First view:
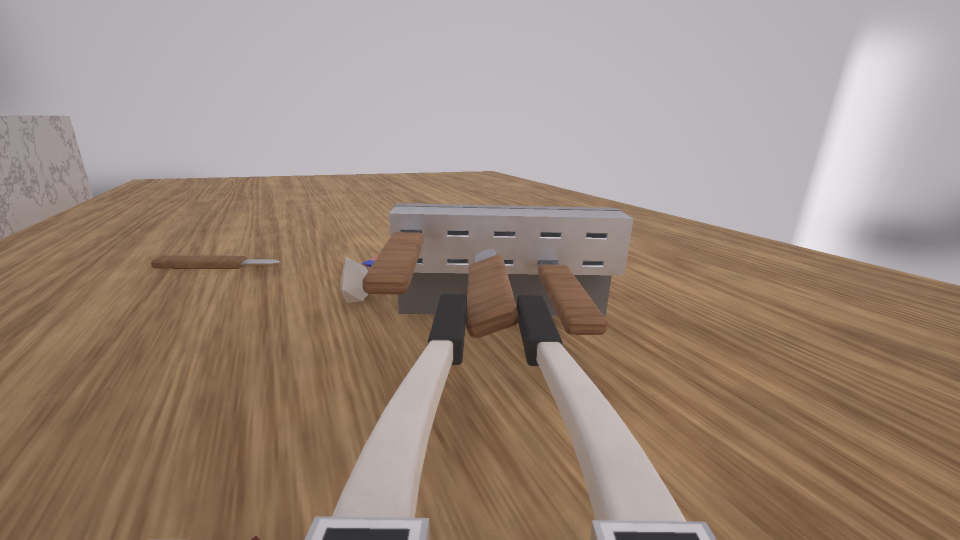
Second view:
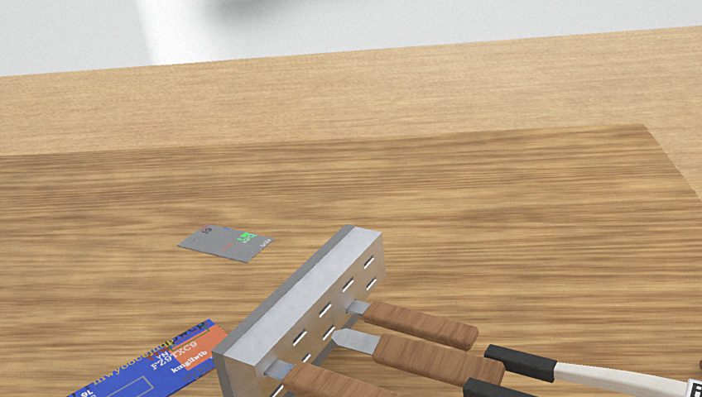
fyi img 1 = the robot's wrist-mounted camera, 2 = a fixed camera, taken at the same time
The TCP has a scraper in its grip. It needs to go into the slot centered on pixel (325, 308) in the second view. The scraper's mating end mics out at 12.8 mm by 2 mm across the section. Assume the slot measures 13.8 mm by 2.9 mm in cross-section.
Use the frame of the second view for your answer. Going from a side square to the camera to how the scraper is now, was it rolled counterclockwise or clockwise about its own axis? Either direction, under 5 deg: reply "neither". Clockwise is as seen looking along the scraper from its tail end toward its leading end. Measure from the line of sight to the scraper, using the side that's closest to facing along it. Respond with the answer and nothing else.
clockwise
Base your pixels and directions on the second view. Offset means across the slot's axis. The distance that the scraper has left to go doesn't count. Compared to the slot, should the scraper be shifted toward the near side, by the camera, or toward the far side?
Toward the far side, 4.2 mm.
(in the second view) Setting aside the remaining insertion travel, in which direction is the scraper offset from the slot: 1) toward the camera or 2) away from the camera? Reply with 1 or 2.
1
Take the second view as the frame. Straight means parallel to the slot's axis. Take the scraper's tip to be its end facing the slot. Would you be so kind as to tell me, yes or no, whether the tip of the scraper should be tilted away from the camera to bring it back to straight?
No
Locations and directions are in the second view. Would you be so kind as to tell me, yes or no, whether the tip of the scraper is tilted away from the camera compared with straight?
Yes
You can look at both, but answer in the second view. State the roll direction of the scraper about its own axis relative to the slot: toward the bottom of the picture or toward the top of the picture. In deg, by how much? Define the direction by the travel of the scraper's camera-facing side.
22 deg down
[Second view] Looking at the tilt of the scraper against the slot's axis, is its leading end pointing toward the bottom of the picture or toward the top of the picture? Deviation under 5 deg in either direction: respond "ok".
ok
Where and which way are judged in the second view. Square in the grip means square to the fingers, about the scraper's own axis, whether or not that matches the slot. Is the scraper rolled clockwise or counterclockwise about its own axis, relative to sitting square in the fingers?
counterclockwise
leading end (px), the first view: (484, 251)
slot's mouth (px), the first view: (504, 234)
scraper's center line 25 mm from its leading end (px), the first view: (485, 261)
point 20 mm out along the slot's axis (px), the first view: (507, 242)
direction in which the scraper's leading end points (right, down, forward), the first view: [-0.01, -0.28, 0.96]
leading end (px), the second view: (332, 334)
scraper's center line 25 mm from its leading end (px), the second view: (364, 343)
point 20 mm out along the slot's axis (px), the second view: (350, 315)
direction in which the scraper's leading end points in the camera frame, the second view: [-0.84, -0.11, 0.54]
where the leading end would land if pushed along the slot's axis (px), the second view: (316, 329)
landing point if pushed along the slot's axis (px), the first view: (483, 245)
